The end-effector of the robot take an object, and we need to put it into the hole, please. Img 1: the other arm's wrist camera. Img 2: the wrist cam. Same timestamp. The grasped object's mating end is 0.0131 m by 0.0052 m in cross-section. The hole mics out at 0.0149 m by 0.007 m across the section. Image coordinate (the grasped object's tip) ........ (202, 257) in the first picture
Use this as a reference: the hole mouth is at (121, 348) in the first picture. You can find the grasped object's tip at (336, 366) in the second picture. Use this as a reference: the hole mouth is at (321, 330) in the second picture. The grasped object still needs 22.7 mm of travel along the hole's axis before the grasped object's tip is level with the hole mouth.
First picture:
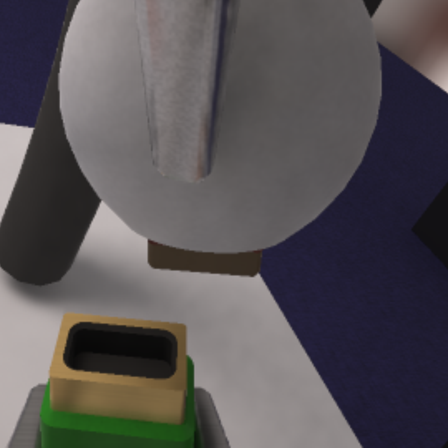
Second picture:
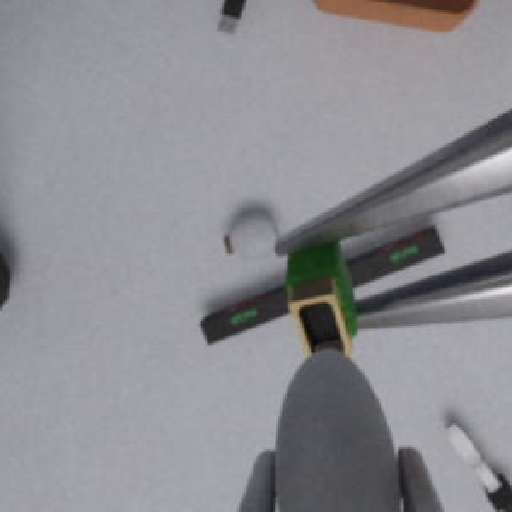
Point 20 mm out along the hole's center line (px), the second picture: (321, 399)
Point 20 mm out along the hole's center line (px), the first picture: (122, 237)
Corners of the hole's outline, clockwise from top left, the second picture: (299, 308), (328, 302), (343, 351), (315, 357)
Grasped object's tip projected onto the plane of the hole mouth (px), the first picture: (192, 393)

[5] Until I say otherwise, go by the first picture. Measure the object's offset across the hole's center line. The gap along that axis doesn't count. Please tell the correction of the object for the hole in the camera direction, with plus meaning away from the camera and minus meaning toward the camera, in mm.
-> +5.9 mm

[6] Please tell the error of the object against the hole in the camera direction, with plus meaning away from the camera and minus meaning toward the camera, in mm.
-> -5.9 mm
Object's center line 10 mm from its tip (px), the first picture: (207, 187)

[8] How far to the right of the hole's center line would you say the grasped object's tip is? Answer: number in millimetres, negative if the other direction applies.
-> 10.2

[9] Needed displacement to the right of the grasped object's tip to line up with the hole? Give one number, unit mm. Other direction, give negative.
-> -10.2
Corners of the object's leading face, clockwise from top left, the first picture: (151, 240), (252, 248), (257, 277), (149, 268)

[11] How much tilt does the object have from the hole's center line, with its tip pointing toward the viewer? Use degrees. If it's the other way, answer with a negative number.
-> 0.3
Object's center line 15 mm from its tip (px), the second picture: (338, 433)
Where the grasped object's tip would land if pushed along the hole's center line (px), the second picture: (334, 291)

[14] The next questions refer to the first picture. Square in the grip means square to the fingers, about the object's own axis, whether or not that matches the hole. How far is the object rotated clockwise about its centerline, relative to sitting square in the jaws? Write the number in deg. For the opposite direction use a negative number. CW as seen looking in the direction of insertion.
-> -13.1

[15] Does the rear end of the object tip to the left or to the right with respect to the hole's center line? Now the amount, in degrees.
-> 0.3° left

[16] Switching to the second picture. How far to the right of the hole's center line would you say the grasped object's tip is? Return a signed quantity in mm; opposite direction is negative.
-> 3.2
